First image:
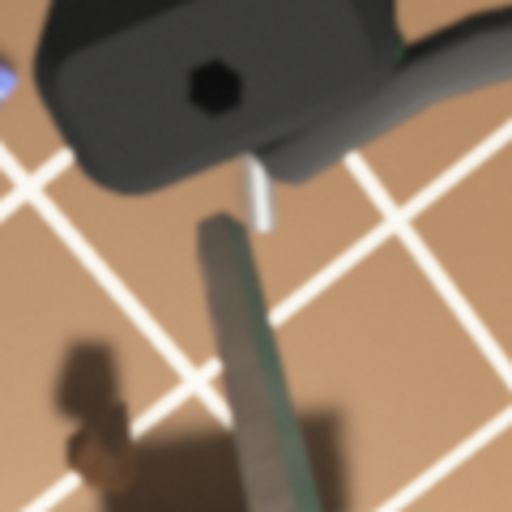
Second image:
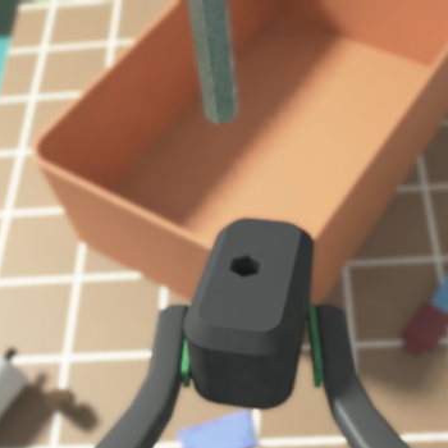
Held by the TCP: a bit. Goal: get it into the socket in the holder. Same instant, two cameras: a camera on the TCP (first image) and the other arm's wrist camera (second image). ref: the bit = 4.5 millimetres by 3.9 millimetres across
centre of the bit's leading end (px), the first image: [220, 236]
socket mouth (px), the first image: [214, 87]
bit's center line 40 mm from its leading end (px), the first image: [280, 491]
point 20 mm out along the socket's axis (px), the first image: [204, 183]
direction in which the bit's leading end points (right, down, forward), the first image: [-0.17, -0.61, 0.77]
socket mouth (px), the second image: [246, 265]
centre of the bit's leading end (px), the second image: [222, 115]
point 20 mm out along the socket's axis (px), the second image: [241, 153]
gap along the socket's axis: 25.6 mm
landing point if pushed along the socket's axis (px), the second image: [231, 266]
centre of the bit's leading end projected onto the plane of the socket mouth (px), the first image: [231, 107]
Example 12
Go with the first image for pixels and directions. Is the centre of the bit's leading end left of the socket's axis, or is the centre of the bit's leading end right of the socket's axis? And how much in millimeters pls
right, 1.7 mm
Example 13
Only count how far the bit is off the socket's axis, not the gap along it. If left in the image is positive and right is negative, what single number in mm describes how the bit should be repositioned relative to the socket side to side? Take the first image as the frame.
+1.7 mm
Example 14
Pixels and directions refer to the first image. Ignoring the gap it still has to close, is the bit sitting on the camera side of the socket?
No
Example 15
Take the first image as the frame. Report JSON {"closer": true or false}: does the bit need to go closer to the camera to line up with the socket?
{"closer": true}
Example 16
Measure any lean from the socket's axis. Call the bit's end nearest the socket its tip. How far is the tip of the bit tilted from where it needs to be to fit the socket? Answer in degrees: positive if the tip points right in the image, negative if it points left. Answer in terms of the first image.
-7.4°
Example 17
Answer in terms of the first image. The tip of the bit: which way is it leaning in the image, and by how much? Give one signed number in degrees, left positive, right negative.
7.4°
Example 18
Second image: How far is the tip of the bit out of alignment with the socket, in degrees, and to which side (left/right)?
3.0 degrees, right
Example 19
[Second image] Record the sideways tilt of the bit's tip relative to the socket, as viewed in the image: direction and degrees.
Right, 3.0°
